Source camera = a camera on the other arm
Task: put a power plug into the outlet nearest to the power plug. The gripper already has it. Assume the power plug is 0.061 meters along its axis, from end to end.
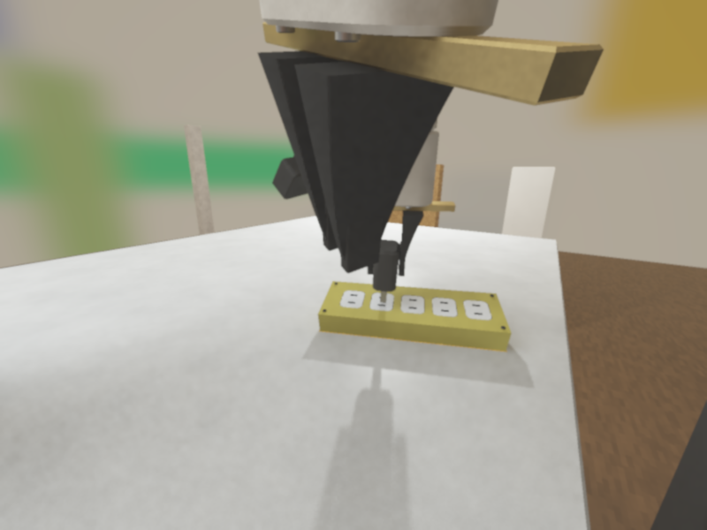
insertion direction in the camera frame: [0.04, 0.86, 0.51]
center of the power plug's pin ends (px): [383, 298]
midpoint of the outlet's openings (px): [382, 301]
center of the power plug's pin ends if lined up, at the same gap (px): [382, 299]
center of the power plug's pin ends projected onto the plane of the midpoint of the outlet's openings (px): [383, 300]
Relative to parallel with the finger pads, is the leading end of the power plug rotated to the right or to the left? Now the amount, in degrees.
2° left
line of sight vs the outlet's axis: 52°
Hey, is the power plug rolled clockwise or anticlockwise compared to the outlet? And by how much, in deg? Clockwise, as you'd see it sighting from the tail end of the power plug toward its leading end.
Can't tell exactly from this view: somewhere between 9° clockwise and 19° anticlockwise. A closer look or another angle would help.
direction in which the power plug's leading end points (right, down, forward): [0.00, 0.86, 0.51]
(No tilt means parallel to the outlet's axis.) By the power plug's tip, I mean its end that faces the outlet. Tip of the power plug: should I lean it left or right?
Right.
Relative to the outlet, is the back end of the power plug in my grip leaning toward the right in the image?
Yes
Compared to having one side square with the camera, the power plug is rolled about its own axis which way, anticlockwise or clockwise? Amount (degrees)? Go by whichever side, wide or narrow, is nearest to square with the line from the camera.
Can't tell exactly from this view: probably between 21° clockwise and 7° anticlockwise. A closer look or another angle would help.
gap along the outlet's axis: 2.6 mm
